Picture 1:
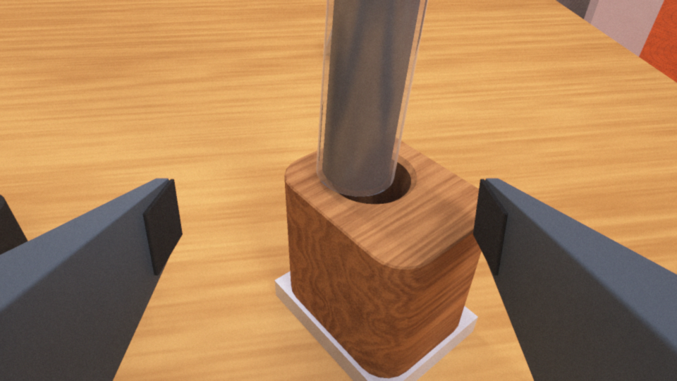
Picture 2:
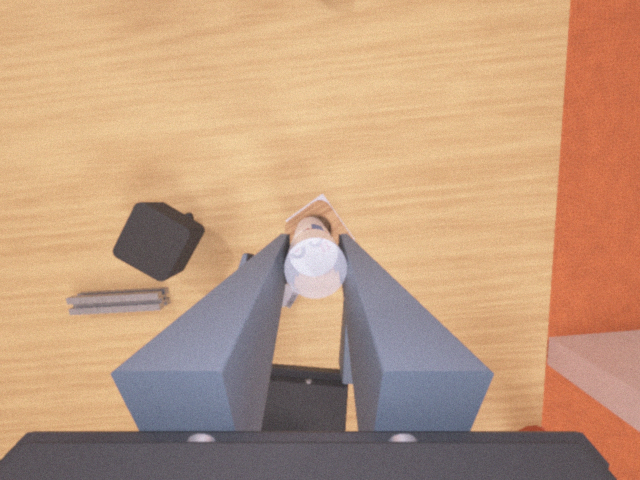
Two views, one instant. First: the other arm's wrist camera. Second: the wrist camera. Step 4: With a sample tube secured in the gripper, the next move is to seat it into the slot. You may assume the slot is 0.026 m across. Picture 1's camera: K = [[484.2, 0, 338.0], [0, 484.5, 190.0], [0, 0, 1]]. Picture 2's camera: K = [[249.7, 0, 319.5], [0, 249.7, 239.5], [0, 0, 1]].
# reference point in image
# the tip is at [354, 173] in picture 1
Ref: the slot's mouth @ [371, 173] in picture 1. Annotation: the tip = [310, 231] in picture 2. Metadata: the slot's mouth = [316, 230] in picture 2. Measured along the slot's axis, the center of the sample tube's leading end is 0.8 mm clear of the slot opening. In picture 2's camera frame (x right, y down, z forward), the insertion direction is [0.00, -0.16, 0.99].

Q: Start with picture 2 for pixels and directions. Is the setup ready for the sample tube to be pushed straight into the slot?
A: No. Swing the sample tube's tail end 3° left, pivoting on its tip. Move the sample tube 5 mm right and 1 mm up in the image. Then push it straight in.
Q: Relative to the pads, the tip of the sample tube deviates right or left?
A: Left
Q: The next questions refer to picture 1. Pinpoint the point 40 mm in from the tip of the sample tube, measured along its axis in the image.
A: [370, 54]
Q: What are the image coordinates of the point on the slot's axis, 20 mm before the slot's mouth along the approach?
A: [375, 120]
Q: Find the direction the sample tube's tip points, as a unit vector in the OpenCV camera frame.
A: [-0.08, 0.77, 0.63]
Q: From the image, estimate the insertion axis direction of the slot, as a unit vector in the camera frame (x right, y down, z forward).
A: [-0.02, 0.77, 0.64]
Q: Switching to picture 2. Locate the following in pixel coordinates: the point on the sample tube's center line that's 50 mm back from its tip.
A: [311, 240]
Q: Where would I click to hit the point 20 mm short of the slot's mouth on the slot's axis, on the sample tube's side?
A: [316, 233]
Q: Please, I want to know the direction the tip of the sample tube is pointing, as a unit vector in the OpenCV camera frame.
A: [-0.05, -0.16, 0.99]
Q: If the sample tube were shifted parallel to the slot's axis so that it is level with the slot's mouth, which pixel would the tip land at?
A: [310, 231]
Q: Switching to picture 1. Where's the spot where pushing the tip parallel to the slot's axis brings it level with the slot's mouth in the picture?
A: [354, 175]
